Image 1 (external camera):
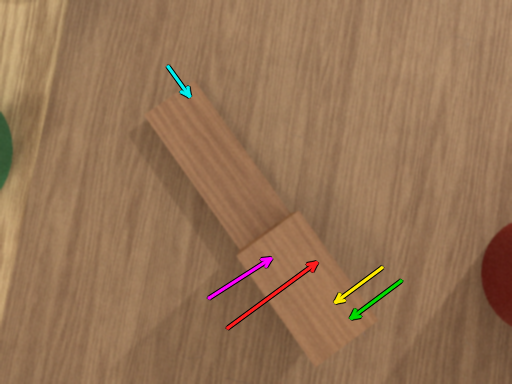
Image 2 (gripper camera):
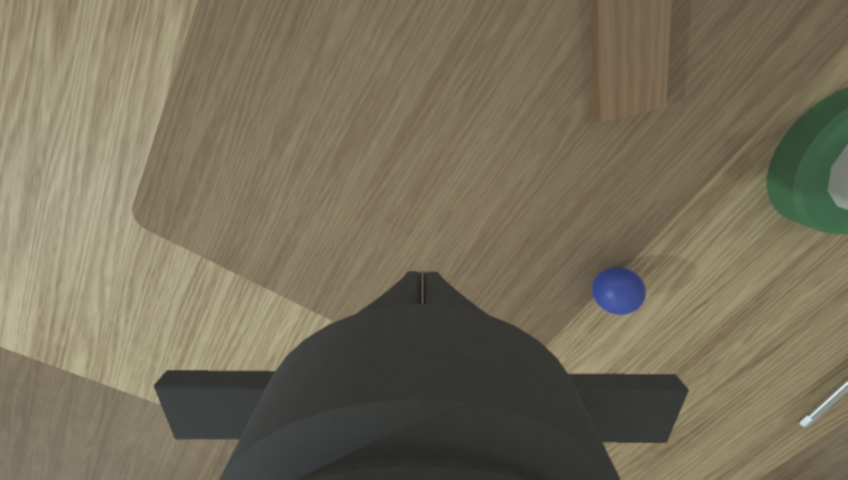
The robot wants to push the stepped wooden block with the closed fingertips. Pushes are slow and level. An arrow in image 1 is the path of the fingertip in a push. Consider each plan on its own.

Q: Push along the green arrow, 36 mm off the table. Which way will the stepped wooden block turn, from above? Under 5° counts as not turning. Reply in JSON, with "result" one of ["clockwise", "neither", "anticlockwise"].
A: {"result": "clockwise"}

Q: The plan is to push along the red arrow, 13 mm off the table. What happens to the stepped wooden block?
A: It slides, and turns counterclockwise by about 30° (seen from above).
